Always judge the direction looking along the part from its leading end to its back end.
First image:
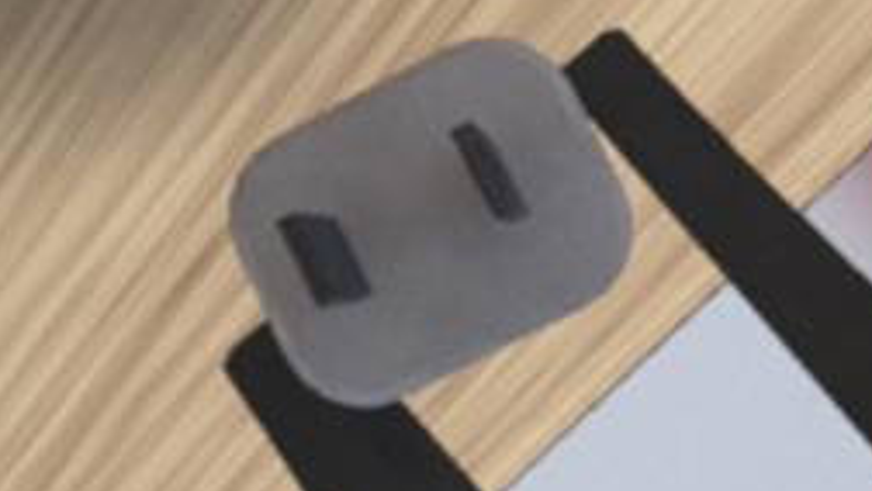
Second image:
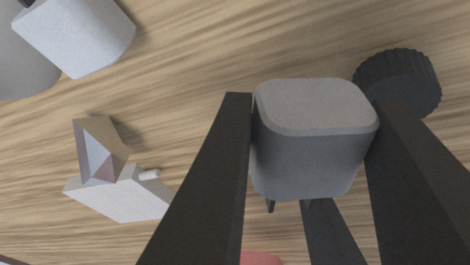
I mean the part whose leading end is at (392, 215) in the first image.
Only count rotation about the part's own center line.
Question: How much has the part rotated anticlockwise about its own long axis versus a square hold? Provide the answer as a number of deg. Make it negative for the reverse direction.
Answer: -13
